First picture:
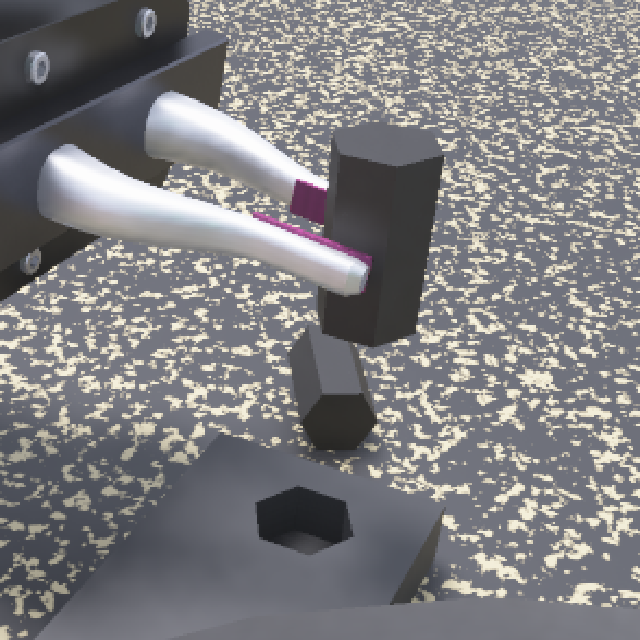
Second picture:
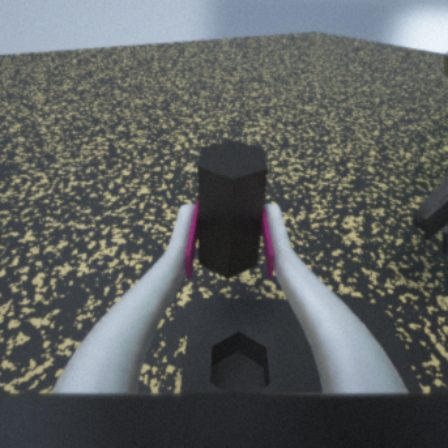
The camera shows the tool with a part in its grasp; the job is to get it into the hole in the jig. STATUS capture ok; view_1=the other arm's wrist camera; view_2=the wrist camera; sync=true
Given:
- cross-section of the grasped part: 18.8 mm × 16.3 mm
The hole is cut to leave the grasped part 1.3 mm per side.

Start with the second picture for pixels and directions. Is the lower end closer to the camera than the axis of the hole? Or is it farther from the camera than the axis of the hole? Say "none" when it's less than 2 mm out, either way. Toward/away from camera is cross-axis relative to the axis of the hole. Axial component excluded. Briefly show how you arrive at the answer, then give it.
The second picture: lower end at (228, 251), hole at (239, 364)
The first picture: lower end at (365, 320), hole at (303, 519)
Let g be the gap along the axis, d the offset away from the second picture's camera, and s the offset to the right in the second picture
s ≈ -5.9 mm
In the second picture it looks 25.5 mm out along the axis: 0.47 g + 0.88 d + 0.04 s = 25.5
In the first picture it looks 35.9 mm out along the axis: 0.77 g - 0.27 d - 0.58 s = 35.9
Solving: g = 44.2 mm, d = 5.7 mm
Final answer: farther

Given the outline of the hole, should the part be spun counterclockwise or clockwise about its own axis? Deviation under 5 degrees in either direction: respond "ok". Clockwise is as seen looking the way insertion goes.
ok

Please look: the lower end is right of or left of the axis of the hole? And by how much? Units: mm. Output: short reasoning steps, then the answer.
Lower end at (228, 251), hole at (239, 364)
Gap along the axis ≈ 44.2 mm
Pushed straight in, it lands at (223, 345)
Its miss has a component of 17.4 px left
Scale that way ≈ 2.94 px/mm
Offset = 17.4 / 2.94 = 5.9 mm
Final answer: 5.9 mm left

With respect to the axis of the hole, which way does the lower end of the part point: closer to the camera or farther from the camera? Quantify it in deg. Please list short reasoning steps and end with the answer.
Lower end at (228, 251)
30 mm back along its center line: (232, 161)
If it were straight, that would be at (232, 161)
The difference has a component of 0.0 px farther from the camera
At about 2.08 px/mm, that's 0.0 / 2.08 = 0.0 mm
Its tail end leans asin(0.0 / 30) = 0° that way
Final answer: 0 degrees
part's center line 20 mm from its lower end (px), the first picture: (378, 211)
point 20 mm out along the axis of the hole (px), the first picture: (311, 438)
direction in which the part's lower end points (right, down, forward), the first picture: [-0.03, 0.75, 0.66]
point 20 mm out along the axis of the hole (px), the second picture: (243, 325)
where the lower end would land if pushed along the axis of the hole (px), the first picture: (340, 513)

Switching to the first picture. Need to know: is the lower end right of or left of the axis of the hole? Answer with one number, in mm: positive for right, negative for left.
7.4

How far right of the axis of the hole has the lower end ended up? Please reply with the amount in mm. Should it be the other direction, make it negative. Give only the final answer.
7.4

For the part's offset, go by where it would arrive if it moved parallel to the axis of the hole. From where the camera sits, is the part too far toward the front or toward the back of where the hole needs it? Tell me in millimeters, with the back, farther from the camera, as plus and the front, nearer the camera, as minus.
+3.3 mm
